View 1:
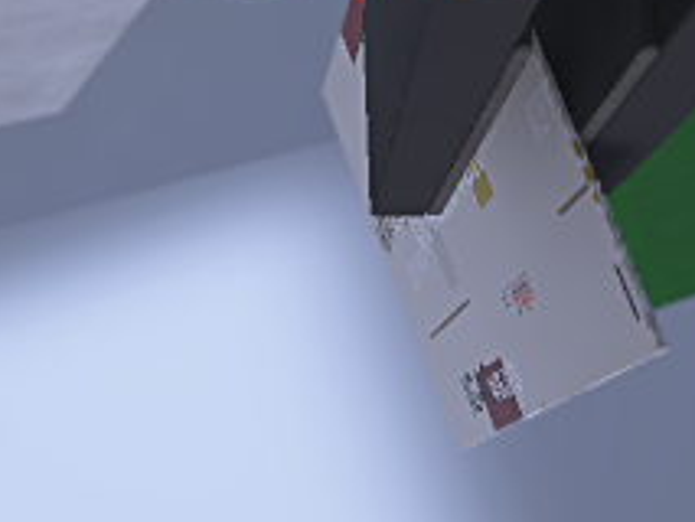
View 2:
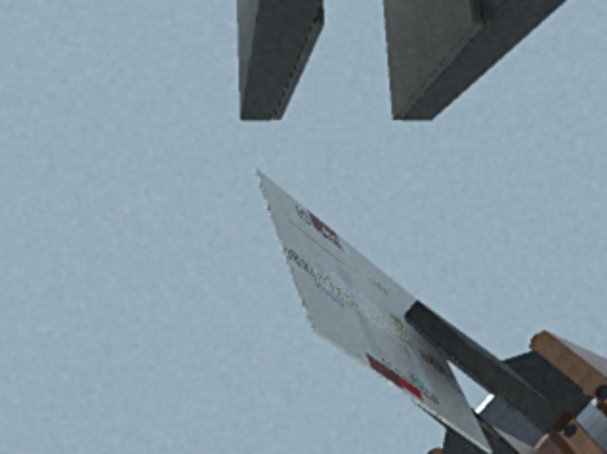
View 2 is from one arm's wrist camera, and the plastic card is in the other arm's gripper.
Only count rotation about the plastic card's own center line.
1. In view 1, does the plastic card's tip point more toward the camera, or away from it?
Away
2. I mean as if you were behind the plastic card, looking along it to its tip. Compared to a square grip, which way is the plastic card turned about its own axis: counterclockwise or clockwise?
Counterclockwise
